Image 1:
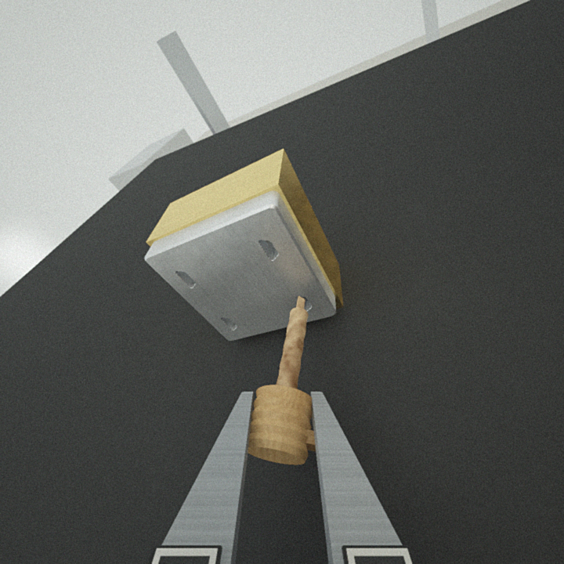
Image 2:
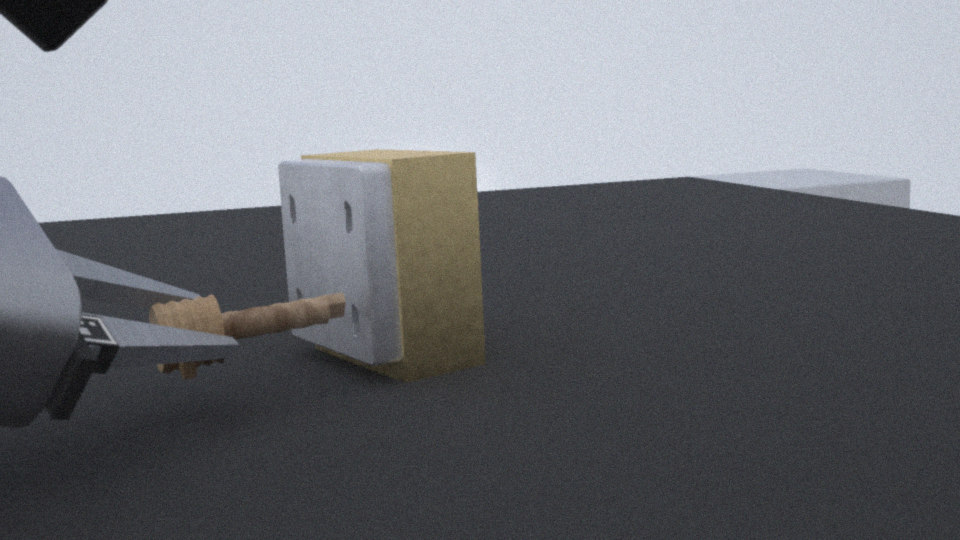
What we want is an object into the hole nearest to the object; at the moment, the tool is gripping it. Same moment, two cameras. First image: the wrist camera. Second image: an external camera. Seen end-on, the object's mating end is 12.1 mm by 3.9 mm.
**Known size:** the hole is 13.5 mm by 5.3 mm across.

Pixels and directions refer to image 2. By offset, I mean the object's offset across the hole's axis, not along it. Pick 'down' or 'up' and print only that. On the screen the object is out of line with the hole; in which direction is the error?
up

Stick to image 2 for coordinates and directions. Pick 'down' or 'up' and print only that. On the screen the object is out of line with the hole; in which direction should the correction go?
down

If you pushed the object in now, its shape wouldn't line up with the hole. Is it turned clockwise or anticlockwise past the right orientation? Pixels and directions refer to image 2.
It's turned clockwise past it.

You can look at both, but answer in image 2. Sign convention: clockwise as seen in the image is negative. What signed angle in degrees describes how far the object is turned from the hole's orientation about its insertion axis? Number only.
-29

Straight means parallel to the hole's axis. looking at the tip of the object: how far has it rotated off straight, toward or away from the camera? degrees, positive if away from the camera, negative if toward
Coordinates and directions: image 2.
-8°

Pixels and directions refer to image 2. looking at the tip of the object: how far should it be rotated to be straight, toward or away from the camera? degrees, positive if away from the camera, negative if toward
+8°

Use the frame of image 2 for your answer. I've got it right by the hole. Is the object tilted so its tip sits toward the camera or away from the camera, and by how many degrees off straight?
Tip toward the camera, 8°

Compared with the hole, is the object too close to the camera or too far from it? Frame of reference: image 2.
Too close
